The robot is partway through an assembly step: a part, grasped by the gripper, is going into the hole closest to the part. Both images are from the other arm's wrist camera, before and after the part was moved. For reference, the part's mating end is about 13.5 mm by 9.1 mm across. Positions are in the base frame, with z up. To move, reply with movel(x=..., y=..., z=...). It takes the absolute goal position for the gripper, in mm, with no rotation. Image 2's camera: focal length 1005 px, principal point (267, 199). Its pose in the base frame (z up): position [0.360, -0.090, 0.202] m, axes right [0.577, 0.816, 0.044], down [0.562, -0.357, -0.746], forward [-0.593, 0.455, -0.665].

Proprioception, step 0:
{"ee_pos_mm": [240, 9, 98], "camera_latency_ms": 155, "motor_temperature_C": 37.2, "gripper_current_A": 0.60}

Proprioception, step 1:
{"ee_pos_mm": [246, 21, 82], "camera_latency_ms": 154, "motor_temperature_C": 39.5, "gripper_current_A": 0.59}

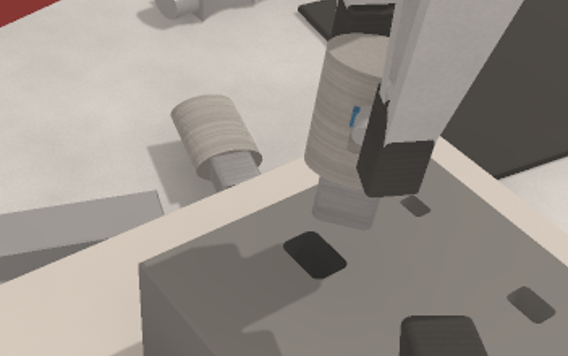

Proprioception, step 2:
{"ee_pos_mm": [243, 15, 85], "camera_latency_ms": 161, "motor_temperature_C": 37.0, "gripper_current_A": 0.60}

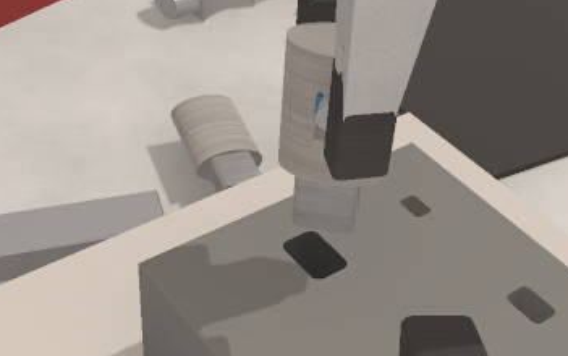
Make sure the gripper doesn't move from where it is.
movel(x=243, y=15, z=85)
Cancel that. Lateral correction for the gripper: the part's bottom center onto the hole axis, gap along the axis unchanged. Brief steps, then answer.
Now at [243, 15, 85]
Move by [-3, 1, 0]
x: 243 - 3 = 240
y: 15 + 1 = 16
z: 85 + 0 = 85
=> movel(x=240, y=16, z=85)
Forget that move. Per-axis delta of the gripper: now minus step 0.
[3, 6, -13]
